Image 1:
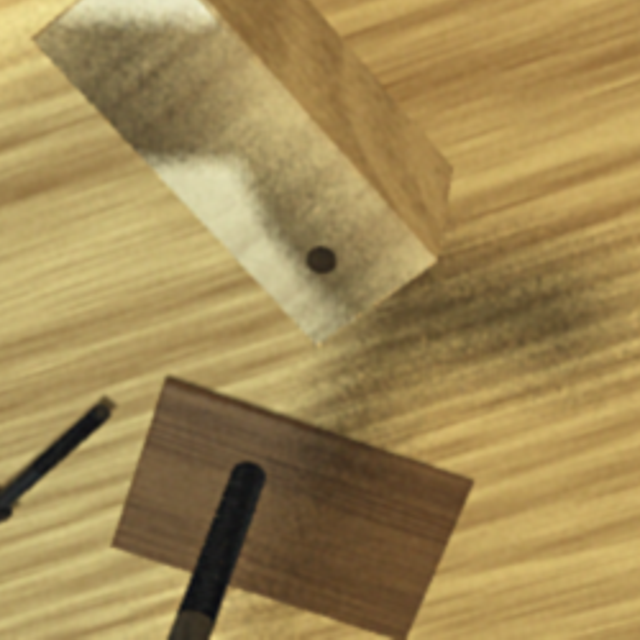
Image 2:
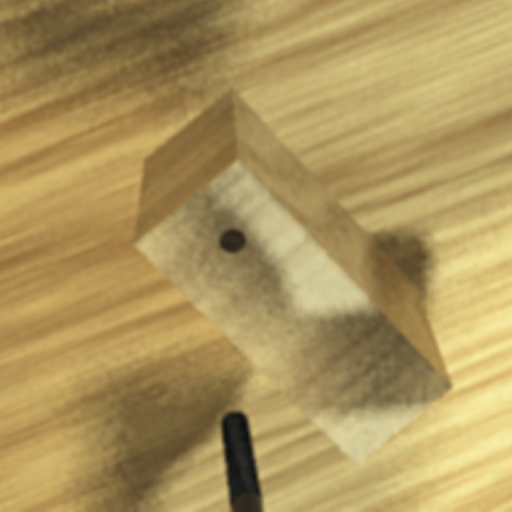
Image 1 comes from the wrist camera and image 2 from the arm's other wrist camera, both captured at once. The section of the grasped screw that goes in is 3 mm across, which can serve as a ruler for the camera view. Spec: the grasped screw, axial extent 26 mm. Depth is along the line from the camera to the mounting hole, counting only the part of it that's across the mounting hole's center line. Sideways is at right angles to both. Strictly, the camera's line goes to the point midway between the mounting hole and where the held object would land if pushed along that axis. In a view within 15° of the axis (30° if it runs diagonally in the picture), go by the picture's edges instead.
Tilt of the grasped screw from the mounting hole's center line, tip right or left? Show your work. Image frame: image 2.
Tip at (234, 423)
10 mm back along its center line: (242, 479)
If it were straight, that would be at (238, 493)
The difference has a component of 5.5 px right
At about 10.87 px/mm, that's 5.5 / 10.87 = 0.5 mm
Its rear end leans asin(0.5 / 10) = 3° that way, so its tip points left
Final answer: Left
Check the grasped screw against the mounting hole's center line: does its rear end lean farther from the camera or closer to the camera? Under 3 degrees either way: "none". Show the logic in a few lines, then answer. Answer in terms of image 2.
If it were straight, the grasped screw would be seen about 37° from end-on
It's seen about 29° from end-on
Its rear end leans 37 - 29 = 8° closer to the camera, so its tip points farther from the camera
Final answer: Closer
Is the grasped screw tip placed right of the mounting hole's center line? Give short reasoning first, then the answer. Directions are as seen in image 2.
Tip at (234, 423), mounting hole at (232, 241)
Gap along the axis ≈ 38.3 mm
Pushed straight in, it lands at (226, 241)
Its miss has a component of 6.5 px left
Scale that way ≈ 7.42 px/mm
Offset = 6.5 / 7.42 = 0.9 mm
Final answer: No
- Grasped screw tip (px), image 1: (249, 473)
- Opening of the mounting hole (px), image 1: (321, 260)
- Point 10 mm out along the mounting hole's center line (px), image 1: (304, 303)
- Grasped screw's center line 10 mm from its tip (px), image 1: (212, 573)
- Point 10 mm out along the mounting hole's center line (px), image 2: (235, 279)
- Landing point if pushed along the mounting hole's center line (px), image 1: (328, 260)
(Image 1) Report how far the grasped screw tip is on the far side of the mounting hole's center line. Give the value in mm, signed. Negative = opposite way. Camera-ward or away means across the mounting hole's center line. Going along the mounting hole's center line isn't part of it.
-0.3
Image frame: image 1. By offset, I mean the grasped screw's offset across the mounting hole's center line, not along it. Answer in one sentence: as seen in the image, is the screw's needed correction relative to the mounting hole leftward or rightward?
Its needed correction is leftward.
